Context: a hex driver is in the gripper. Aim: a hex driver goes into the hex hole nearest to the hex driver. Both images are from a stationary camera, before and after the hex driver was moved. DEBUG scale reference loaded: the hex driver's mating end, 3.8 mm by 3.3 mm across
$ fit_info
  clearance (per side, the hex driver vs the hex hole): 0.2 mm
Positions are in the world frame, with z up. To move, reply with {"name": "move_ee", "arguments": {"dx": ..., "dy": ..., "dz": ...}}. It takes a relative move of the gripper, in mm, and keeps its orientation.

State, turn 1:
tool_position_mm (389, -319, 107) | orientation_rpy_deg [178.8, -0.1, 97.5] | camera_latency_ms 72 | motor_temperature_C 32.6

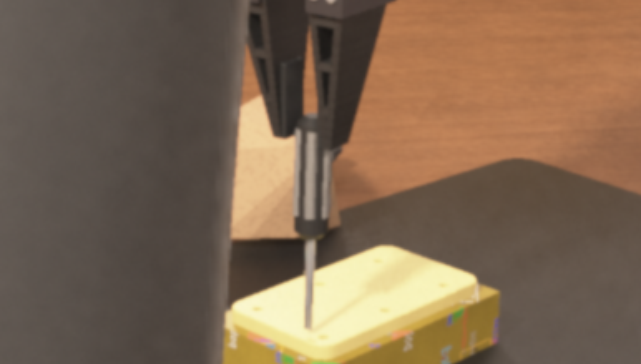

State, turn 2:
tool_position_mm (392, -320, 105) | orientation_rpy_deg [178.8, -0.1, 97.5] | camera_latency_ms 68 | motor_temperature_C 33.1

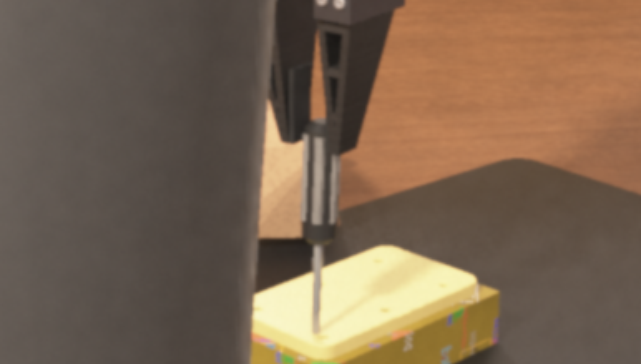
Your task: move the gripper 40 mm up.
{"name": "move_ee", "arguments": {"dx": 0, "dy": 0, "dz": 40}}
